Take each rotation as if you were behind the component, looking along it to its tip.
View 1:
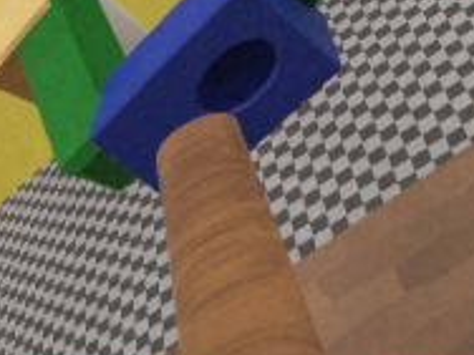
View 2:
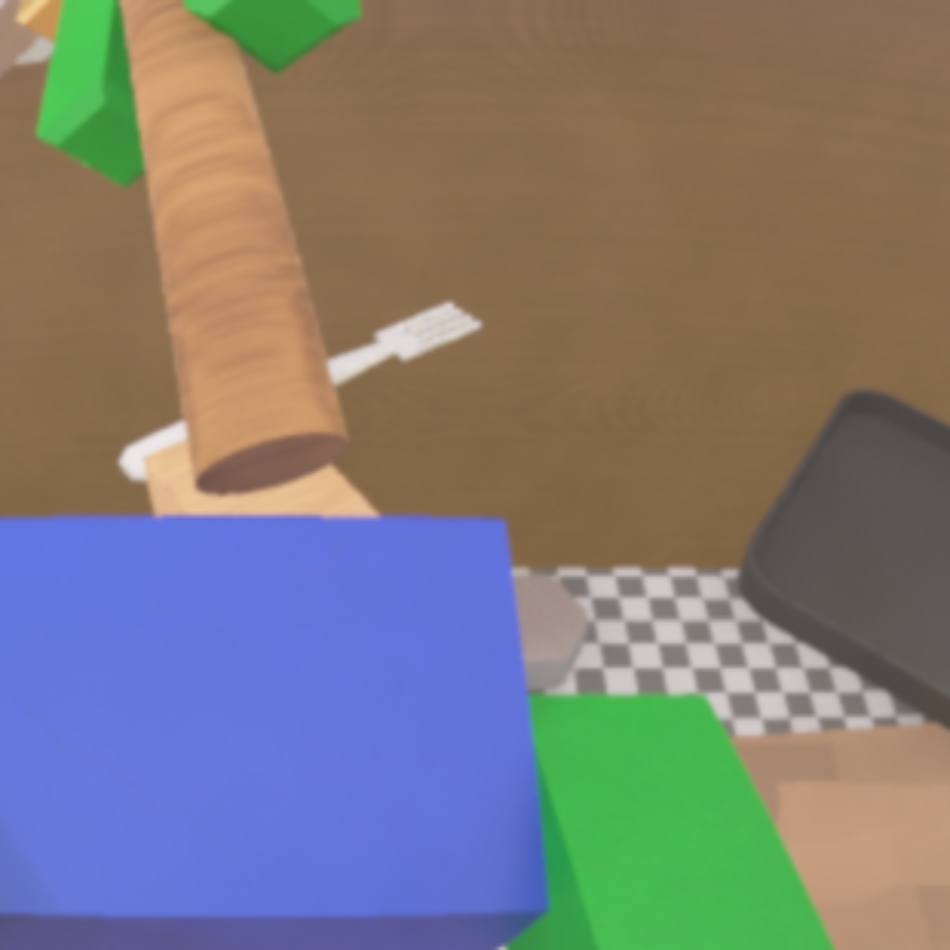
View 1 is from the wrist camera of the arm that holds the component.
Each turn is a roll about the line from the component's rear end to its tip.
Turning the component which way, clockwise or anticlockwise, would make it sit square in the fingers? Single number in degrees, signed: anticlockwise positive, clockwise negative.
-27.7
